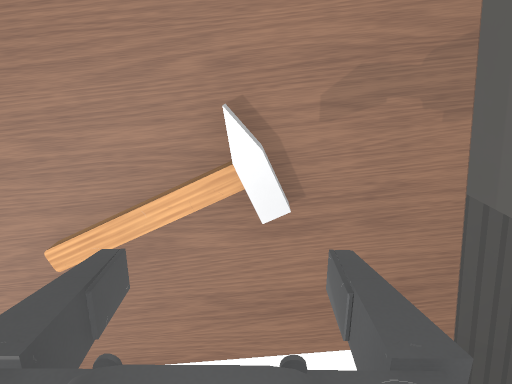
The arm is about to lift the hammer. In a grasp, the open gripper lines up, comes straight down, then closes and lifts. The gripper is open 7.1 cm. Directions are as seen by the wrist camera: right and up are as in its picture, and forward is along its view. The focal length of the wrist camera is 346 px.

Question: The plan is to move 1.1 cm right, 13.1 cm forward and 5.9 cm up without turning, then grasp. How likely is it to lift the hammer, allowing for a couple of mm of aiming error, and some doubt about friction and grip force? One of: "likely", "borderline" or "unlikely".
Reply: borderline

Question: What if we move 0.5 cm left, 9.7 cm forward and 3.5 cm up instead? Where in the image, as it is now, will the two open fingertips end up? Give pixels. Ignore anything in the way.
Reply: (176, 179) and (287, 180)

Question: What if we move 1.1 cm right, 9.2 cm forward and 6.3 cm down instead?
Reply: (200, 337) and (314, 338)

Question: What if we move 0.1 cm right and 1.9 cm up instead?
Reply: (132, 215) and (331, 216)
